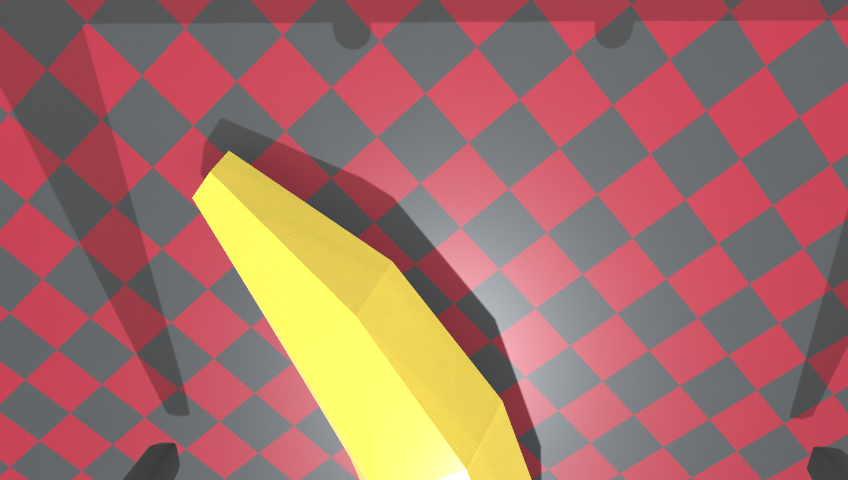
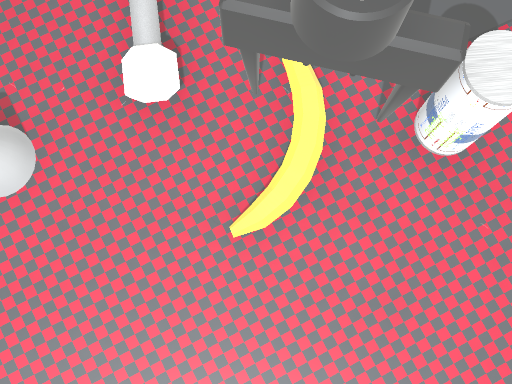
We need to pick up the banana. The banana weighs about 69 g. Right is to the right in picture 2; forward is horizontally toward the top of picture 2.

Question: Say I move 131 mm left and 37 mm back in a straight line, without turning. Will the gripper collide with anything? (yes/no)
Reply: yes
